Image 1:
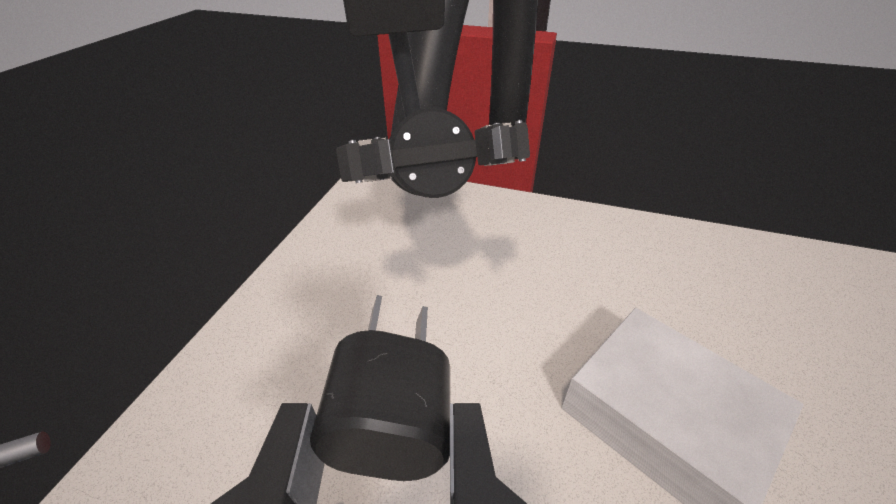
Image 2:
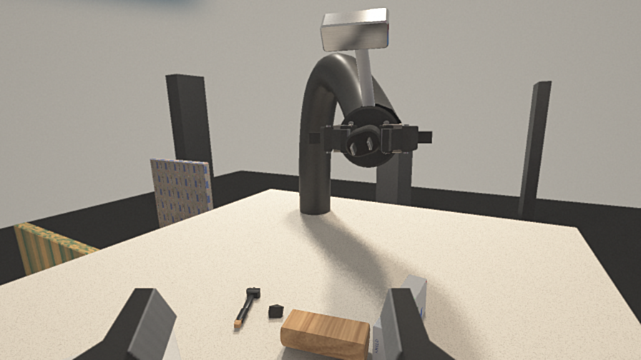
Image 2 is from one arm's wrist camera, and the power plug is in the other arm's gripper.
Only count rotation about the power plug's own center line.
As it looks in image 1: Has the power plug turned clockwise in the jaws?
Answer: yes
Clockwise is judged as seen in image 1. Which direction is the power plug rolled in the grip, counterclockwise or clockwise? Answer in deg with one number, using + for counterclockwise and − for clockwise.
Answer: -18
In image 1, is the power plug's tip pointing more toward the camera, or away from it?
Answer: away
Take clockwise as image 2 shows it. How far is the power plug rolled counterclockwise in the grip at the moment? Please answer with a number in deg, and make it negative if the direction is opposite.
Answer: 18
